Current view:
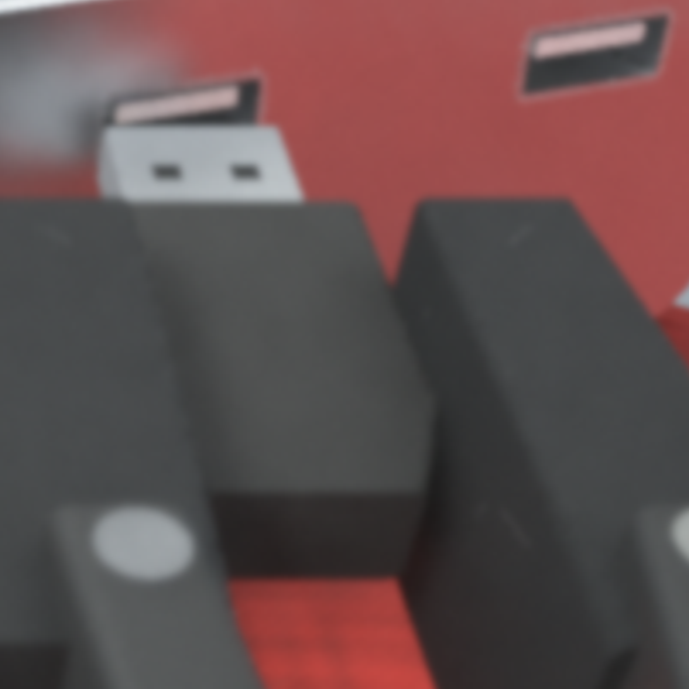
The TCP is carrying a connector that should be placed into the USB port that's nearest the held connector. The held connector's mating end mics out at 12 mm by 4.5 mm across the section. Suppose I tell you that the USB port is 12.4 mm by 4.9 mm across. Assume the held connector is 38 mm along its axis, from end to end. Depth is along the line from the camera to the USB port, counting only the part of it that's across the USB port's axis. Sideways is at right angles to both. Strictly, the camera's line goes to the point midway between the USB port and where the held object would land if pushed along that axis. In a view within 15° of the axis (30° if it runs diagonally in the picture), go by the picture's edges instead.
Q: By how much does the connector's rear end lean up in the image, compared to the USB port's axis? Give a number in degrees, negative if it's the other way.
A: -20
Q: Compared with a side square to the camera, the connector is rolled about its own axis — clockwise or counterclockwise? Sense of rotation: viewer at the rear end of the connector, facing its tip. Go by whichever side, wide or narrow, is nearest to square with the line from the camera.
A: Clockwise
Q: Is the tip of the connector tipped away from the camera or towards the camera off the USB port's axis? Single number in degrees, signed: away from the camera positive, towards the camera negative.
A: 7
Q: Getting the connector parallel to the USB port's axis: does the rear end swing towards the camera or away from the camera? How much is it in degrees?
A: Away, 7 degrees
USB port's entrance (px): [181, 120]
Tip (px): [186, 151]
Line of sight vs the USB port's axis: 37 degrees
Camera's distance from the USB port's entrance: 14.9 cm
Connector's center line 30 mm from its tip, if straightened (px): [443, 345]
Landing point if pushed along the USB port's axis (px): [161, 133]
